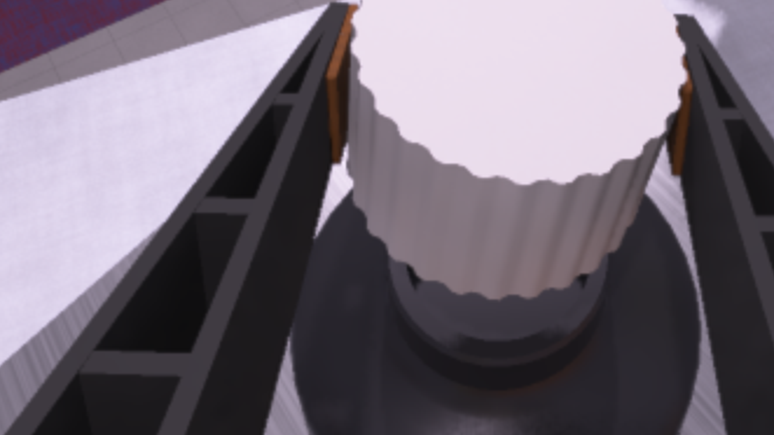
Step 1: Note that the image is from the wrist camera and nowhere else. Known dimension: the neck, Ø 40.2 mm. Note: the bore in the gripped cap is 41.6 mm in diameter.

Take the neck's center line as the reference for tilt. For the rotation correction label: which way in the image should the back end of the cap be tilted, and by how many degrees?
Left, 6.2°
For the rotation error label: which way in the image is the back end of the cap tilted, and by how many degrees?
Right, 6.2°
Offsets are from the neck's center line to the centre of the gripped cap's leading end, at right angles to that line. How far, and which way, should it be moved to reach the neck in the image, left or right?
1 mm right
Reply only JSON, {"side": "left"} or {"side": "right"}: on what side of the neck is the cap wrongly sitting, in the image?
{"side": "left"}
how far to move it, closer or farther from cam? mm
farther, 2 mm
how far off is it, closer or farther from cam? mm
closer, 2 mm
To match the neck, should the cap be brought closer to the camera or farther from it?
Farther
